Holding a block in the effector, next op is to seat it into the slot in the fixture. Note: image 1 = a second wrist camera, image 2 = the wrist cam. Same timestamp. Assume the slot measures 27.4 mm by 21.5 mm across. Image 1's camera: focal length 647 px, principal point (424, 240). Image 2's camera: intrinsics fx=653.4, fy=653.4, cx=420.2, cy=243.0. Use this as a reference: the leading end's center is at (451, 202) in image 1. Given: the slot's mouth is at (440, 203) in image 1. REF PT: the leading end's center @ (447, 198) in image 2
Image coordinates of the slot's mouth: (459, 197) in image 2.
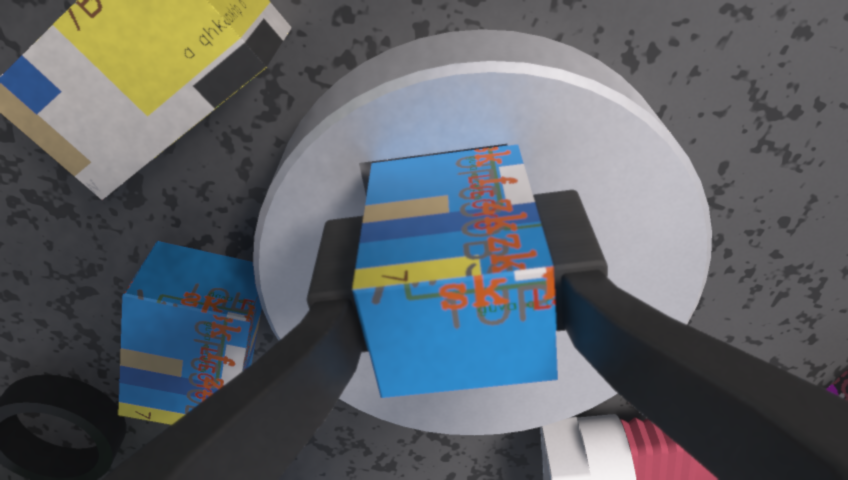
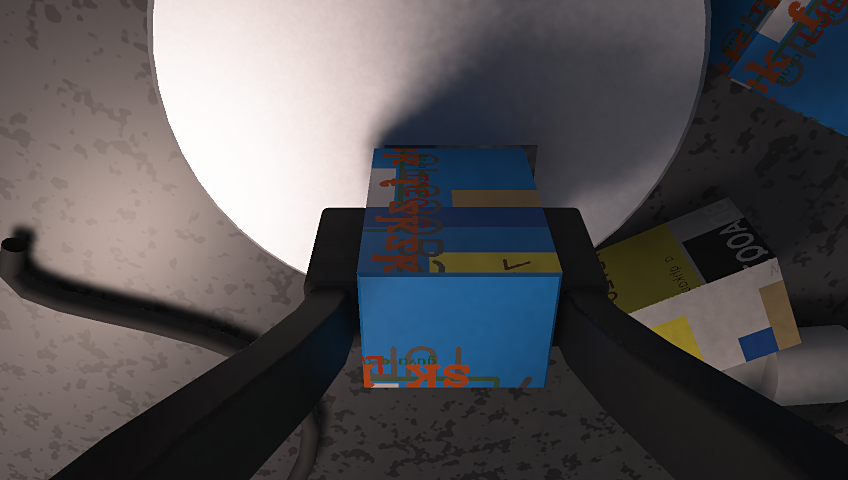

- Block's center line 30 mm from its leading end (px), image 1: (458, 300)
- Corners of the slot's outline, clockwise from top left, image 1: (358, 162), (507, 143), (515, 241), (379, 258)
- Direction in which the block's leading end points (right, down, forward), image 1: [0.00, -0.55, 0.84]
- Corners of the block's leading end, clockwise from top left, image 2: (376, 149), (521, 149), (512, 243), (380, 243)
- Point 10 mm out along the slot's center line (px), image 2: (461, 225)
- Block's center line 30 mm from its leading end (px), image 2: (454, 297)
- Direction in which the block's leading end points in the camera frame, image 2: [0.00, -0.55, 0.84]
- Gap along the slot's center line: 0.2 mm
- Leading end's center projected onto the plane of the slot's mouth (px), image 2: (447, 198)
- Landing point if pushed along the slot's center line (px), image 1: (451, 201)

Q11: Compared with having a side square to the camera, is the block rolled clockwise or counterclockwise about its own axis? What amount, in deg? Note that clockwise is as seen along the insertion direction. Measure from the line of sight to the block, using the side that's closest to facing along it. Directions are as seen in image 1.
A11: Counterclockwise, 3°

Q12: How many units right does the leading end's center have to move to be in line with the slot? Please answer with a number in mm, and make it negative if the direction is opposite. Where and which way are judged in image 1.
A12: -2.1

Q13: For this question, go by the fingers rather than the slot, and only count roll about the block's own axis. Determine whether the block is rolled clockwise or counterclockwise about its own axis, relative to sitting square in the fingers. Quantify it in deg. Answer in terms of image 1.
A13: 0°
